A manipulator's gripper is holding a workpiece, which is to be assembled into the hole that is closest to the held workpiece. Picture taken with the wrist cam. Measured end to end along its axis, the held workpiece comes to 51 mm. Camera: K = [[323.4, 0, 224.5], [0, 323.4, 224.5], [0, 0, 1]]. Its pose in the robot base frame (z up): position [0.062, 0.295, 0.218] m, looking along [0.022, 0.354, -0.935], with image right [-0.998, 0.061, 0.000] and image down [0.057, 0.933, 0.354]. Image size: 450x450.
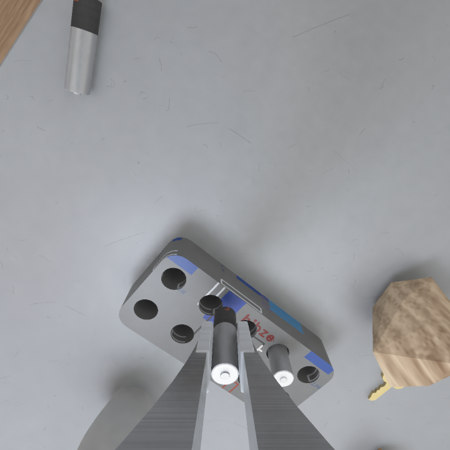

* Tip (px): (225, 315)
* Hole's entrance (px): (210, 305)
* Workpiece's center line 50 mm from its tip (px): (224, 374)
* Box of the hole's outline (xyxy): [198, 294, 222, 315]
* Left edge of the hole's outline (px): (198, 304)
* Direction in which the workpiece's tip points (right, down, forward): [0.00, -0.34, 0.94]
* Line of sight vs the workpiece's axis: 35 deg
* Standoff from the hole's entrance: 11 mm
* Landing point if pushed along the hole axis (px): (225, 305)
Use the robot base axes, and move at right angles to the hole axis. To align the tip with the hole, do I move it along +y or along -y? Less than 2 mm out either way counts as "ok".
ok
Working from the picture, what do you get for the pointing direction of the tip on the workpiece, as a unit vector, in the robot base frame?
[0.00, 0.02, -1.00]
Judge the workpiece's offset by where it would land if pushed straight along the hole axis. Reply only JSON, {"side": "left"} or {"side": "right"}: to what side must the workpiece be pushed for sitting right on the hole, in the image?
{"side": "left"}
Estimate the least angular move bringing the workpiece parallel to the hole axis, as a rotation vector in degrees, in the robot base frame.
[-1, 0, 0]
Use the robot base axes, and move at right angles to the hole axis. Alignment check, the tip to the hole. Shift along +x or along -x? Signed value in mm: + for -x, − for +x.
-10
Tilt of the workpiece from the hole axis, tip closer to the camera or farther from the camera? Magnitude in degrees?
Farther, 1 deg
